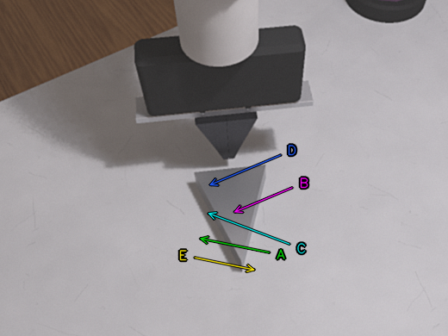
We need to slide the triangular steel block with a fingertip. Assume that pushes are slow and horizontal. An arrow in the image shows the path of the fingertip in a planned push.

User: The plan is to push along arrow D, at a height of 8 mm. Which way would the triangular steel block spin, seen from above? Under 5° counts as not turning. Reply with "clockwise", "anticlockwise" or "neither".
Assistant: anticlockwise
